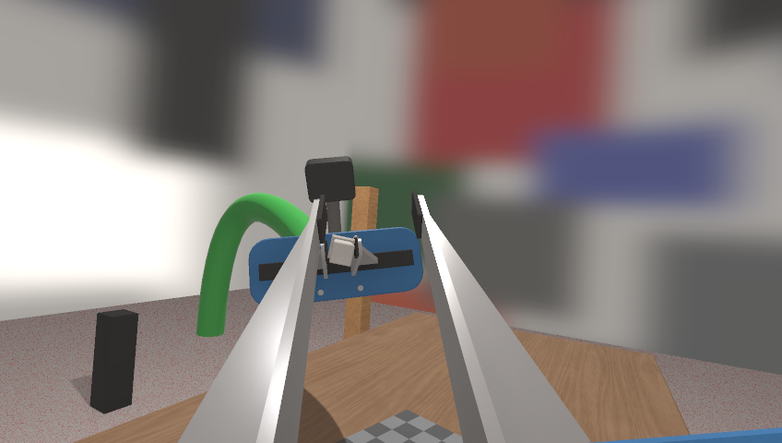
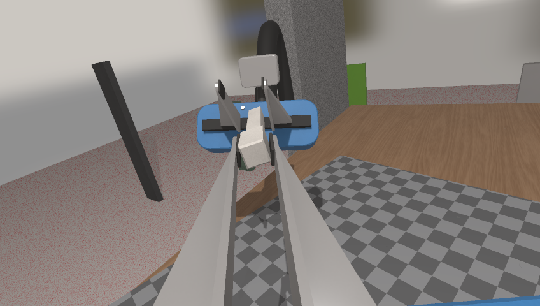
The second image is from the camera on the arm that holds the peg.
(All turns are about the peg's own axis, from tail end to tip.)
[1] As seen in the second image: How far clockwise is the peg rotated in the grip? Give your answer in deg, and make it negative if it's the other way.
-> -17
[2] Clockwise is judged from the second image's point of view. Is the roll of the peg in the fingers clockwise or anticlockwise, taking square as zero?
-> Anticlockwise
